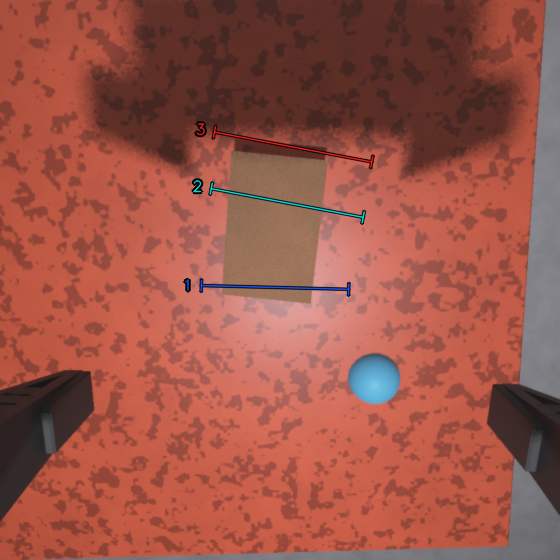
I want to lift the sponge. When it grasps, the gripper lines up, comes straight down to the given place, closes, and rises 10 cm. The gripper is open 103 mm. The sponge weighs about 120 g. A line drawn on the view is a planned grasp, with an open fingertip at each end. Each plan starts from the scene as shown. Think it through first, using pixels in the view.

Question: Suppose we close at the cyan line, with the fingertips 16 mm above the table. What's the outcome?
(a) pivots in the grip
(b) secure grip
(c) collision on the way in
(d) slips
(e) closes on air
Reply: Open fingertips: (211, 188) and (363, 217)
Way in: clear.
The fingers overlap it by 11 mm from their tips.
Width at the pads: 60 mm
Once gripped, the pads press on it head-on.
Weight: about 120 g
Center of mass: (273, 228), 18 mm horizontally from the middle of where it's gripped
The pads can hold that.
Answer: b

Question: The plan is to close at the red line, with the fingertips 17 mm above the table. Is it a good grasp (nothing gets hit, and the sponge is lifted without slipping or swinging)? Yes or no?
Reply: Open fingertips: (214, 132) and (371, 161)
Way in: clear.
The fingers overlap it by 10 mm from their tips.
They only catch its edge, so the first finger pushes it aside.
Answer: No
